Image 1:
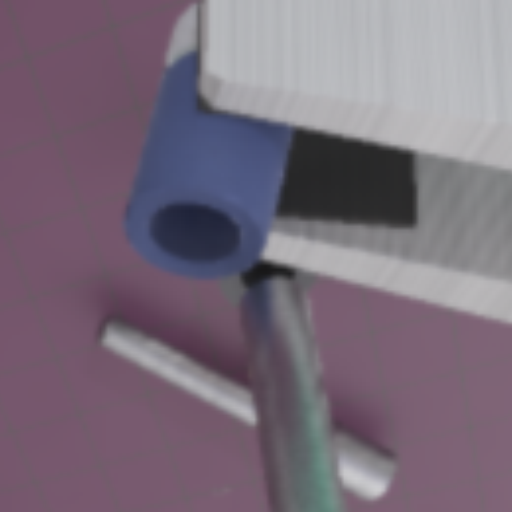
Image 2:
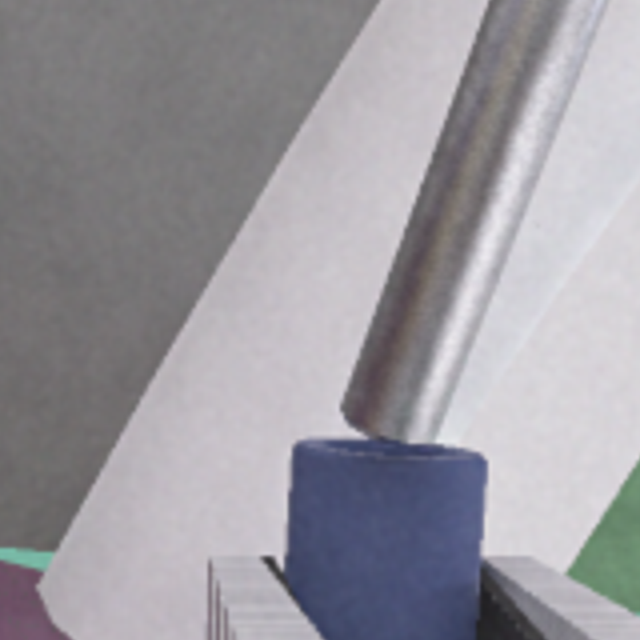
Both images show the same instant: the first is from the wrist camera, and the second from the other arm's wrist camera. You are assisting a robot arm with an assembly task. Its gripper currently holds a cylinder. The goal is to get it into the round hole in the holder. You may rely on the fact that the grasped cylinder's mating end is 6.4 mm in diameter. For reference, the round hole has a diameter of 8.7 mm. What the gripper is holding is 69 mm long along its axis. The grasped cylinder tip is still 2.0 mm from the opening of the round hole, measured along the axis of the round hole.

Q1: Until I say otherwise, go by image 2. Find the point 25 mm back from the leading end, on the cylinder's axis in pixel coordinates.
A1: x=529, y=49
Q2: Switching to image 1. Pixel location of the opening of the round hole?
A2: x=193, y=236
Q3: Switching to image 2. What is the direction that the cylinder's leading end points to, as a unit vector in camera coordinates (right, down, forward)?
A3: [-0.25, 0.91, 0.33]
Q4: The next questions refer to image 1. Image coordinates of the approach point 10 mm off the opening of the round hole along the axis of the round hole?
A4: x=170, y=326
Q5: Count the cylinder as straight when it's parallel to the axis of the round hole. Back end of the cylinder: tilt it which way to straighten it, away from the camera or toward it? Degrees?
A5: Away from the camera, 10°
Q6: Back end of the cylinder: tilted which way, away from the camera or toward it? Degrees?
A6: Toward the camera, 10°
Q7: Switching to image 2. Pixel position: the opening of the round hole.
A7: x=388, y=448
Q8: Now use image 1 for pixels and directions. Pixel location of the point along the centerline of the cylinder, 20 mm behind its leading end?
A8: x=300, y=466
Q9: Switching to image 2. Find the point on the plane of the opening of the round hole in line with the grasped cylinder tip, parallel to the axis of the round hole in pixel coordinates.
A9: x=381, y=462
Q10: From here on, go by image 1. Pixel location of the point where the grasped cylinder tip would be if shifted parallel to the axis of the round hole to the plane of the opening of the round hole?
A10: x=275, y=280
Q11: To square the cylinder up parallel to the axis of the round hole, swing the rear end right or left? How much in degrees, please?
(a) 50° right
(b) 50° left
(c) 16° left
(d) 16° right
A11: c
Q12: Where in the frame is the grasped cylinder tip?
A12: x=271, y=298
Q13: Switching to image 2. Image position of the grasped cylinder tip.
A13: x=384, y=432
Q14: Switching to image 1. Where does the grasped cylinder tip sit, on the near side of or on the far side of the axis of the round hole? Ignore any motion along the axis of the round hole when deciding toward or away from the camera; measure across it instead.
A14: far side
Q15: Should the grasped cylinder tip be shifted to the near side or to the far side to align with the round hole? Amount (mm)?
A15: near side, 4.2 mm
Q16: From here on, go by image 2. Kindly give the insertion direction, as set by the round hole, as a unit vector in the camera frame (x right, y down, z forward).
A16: [-0.04, 1.00, 0.09]
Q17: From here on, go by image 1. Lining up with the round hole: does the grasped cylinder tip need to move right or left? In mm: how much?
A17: left, 8.4 mm
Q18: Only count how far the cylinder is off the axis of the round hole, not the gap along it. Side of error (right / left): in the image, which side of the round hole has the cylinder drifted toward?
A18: Right
